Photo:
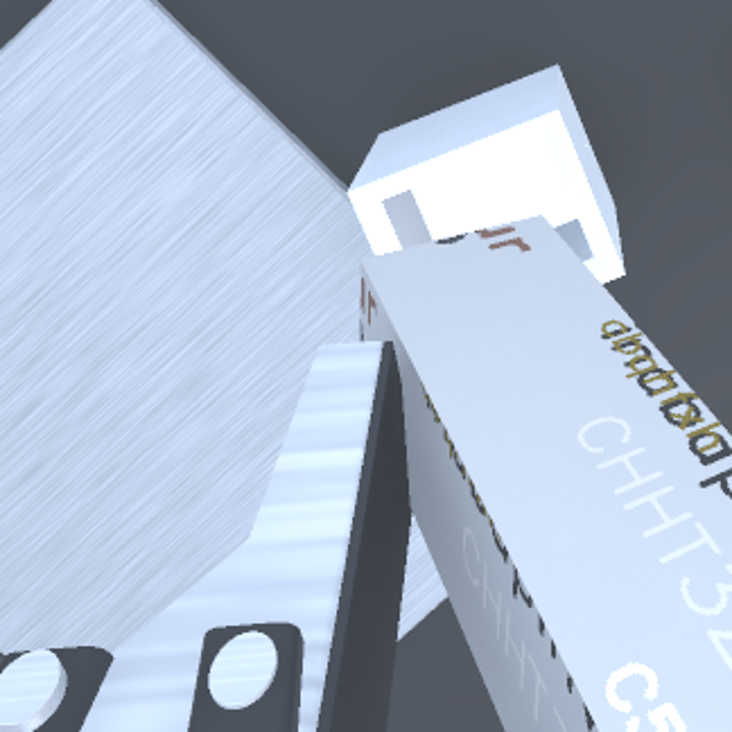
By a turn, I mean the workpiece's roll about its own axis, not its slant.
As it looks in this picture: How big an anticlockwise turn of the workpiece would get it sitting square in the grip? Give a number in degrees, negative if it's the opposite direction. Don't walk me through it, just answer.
+7.3
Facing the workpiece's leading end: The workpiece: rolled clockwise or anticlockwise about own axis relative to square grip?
Anticlockwise
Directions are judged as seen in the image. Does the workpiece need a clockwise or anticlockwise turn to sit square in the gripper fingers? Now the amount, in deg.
Anticlockwise, 7.3°
